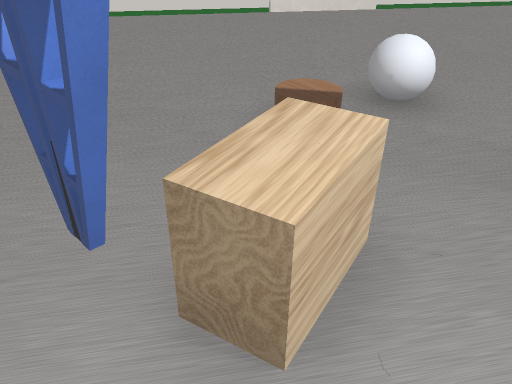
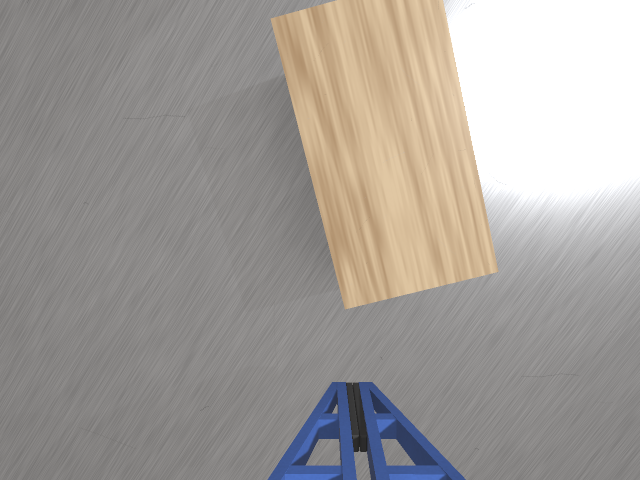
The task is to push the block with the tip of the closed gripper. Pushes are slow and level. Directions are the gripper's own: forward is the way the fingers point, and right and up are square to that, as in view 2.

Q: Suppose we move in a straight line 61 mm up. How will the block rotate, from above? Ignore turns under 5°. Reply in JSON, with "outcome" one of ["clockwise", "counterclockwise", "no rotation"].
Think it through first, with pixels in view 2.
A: The push goes from (352, 388) to (353, 223).
In view 2, it goes mostly up.
The center of mass is at (375, 155). Projected to the push's height, it's at (385, 151).
The push's line passes left of the center of mass.
Pushing up, left of the center of mass, turns it clockwise.
Answer: {"outcome": "clockwise"}
